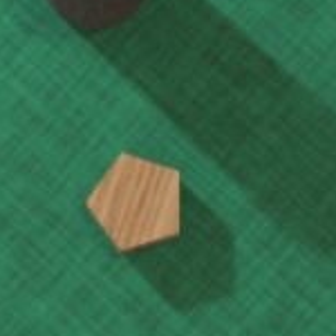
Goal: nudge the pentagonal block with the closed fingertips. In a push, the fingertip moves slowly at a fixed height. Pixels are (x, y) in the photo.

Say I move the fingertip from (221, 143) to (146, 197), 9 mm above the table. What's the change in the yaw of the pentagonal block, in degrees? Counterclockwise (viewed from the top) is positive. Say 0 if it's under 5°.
0

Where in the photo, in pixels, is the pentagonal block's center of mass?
(137, 203)
